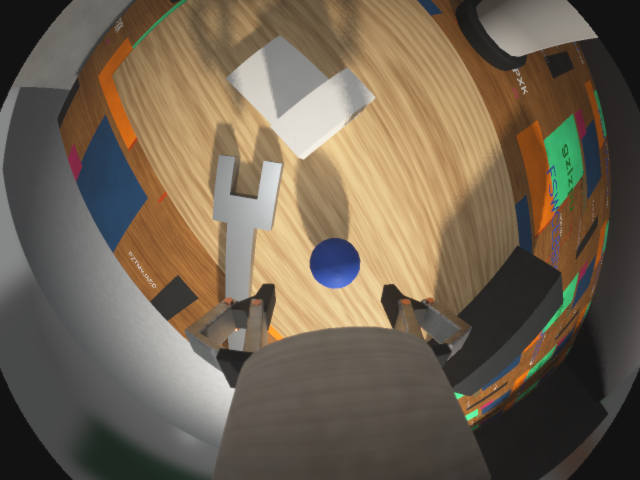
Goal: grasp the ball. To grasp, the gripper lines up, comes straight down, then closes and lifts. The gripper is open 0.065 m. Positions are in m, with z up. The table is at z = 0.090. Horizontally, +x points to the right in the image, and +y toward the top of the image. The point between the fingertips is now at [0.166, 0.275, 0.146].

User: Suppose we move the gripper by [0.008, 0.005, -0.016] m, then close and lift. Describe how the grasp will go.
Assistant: The fingers miss it, and close on air.

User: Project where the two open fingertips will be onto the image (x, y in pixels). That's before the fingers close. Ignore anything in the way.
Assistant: [291, 273] and [388, 273]

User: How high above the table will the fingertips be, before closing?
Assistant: 0.040 m
